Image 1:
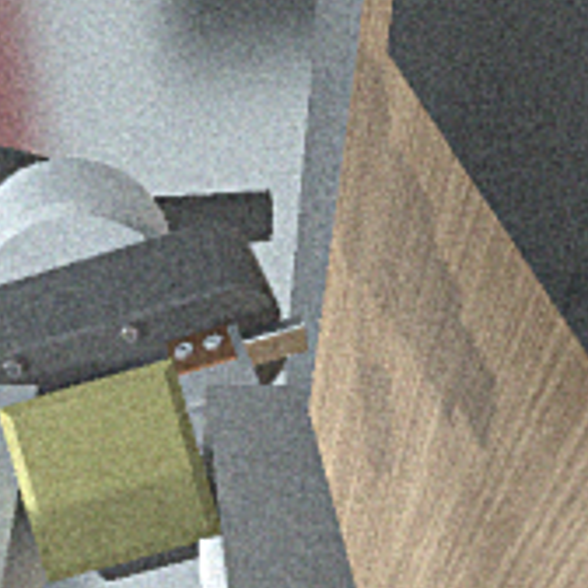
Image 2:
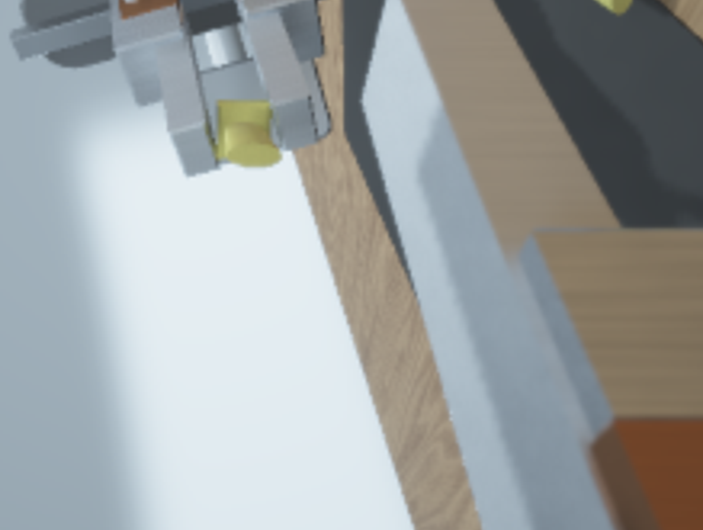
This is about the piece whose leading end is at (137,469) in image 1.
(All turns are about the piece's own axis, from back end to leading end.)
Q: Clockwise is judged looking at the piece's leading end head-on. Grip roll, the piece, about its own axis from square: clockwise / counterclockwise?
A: clockwise
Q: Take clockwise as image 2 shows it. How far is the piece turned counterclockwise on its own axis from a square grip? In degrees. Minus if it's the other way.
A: -15.7
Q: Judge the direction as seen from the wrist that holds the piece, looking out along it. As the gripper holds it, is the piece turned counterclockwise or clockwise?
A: counterclockwise
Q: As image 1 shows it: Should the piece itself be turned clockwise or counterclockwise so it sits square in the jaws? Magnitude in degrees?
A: clockwise, 15.7°
